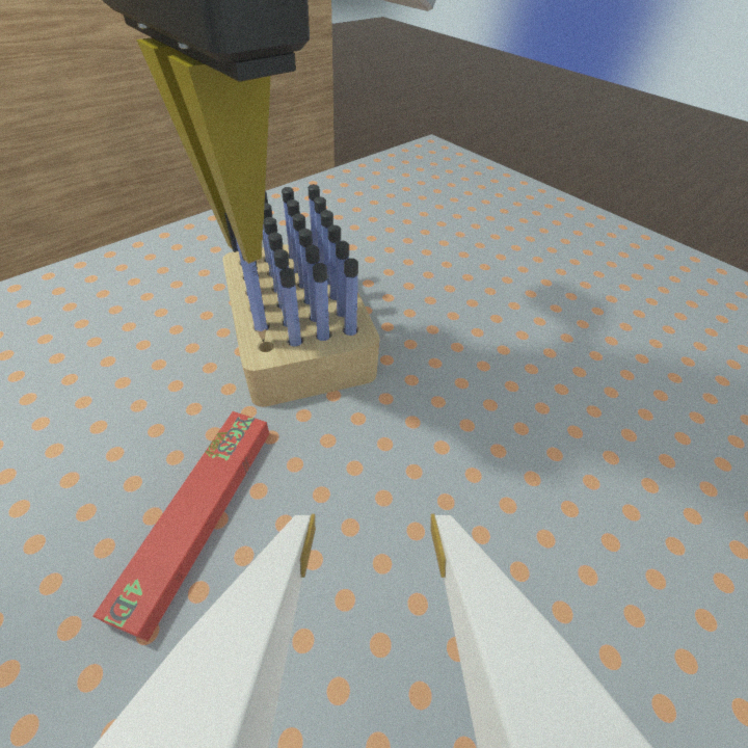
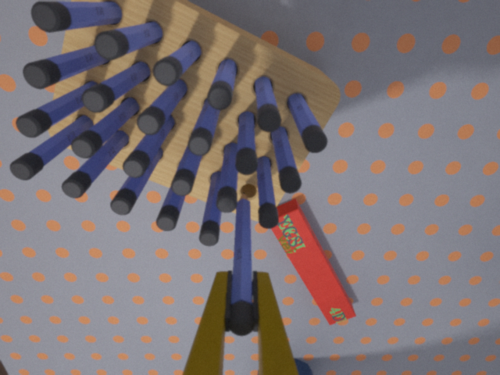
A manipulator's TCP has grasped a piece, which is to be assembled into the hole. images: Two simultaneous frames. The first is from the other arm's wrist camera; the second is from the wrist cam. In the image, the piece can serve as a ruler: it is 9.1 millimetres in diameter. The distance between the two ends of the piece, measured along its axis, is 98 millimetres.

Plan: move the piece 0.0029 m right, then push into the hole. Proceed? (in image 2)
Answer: Yes. It's already straight, so go ahead.
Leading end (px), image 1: [263, 341]
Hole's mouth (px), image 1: [266, 345]
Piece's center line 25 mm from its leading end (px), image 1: [258, 314]
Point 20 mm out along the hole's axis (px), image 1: [262, 324]
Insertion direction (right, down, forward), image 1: [-0.05, 0.66, 0.75]
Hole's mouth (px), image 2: [248, 191]
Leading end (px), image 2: [243, 192]
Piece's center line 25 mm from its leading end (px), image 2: [243, 215]
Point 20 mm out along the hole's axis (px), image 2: [248, 209]
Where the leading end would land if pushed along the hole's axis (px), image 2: [243, 191]
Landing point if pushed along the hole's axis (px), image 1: [263, 343]

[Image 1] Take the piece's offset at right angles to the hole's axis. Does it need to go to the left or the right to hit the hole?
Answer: right

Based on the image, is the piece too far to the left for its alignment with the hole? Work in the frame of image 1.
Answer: Yes

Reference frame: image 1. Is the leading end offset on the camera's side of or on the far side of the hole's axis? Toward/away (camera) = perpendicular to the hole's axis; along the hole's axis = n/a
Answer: Far side
